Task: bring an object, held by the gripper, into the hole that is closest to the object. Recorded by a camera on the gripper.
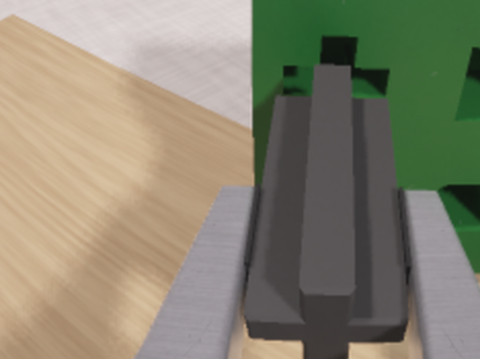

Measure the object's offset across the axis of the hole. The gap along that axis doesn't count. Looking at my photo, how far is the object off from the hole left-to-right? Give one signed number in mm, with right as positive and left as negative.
-1.5 mm
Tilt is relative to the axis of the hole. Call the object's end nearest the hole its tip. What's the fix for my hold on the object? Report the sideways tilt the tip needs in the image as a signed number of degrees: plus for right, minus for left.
-3.8°
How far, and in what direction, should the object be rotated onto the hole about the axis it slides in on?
2.9 degrees clockwise
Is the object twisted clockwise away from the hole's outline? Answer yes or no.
No
